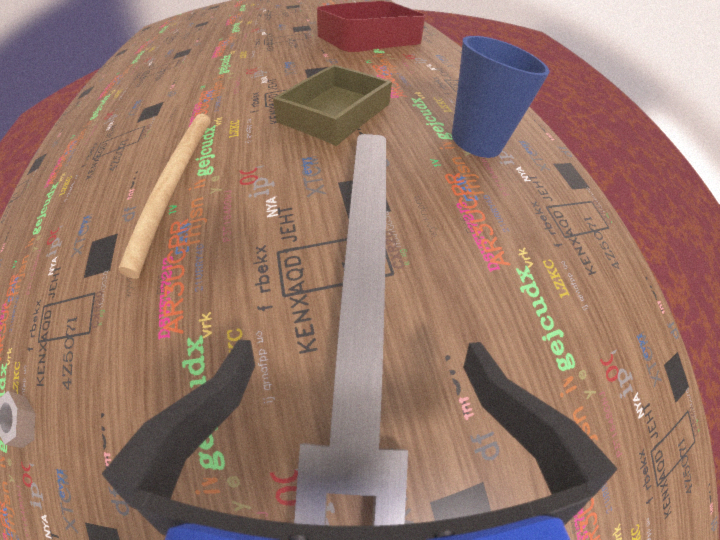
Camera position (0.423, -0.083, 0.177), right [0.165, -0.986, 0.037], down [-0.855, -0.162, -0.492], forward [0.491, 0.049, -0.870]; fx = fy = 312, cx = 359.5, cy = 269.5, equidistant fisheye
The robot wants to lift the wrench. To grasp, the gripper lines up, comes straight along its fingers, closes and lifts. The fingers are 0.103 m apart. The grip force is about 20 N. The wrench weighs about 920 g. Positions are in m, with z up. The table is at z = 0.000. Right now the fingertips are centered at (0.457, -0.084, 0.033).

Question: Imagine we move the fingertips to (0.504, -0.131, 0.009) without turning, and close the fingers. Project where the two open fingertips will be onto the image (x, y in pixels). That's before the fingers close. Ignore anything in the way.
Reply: (364, 304) and (521, 303)

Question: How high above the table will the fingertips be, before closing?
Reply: 0.009 m

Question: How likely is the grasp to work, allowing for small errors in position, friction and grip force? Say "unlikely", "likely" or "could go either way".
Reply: unlikely

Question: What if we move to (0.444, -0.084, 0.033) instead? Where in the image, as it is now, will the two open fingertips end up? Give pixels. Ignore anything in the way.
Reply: (246, 380) and (464, 382)

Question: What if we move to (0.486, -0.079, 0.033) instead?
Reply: (260, 298) and (459, 302)

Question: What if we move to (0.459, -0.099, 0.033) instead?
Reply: (285, 357) and (494, 355)
